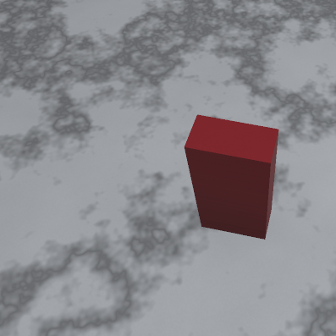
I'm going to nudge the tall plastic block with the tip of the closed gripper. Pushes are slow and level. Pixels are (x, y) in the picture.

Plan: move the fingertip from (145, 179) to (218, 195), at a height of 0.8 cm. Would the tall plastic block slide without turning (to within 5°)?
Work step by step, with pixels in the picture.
In the picture, it goes mostly right.
The center of mass is at (235, 184). Projected to the push's height, it's at (236, 210).
The push's line passes above the center of mass.
Pushing right, above the center of mass, turns it clockwise.
Answer: No.
